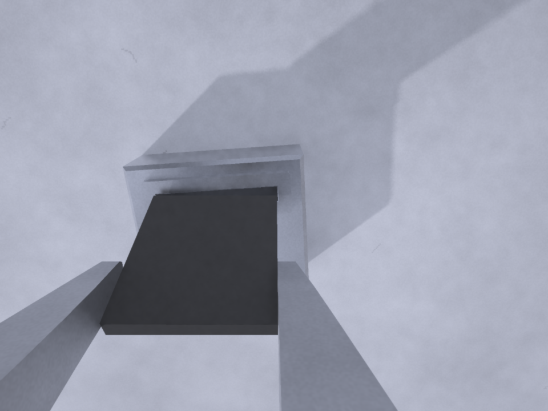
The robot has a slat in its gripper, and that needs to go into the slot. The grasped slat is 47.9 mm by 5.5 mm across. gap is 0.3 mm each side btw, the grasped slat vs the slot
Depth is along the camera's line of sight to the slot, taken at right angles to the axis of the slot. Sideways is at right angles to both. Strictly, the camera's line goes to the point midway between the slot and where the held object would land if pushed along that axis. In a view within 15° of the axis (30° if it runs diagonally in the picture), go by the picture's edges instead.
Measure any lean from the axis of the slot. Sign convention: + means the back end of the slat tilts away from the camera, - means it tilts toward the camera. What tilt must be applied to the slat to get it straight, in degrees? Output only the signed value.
-17.9
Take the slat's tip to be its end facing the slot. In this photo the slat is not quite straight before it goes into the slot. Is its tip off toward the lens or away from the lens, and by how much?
Toward the lens, 17.9°
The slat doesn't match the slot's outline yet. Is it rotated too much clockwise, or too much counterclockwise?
It's rotated too much clockwise.
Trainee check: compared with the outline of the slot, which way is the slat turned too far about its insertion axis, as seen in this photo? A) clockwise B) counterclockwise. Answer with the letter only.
A
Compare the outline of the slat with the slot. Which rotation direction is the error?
Clockwise
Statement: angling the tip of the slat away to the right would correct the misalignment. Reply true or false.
true
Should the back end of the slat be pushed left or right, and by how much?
Left, 8.6°
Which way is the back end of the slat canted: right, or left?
It's canted right.
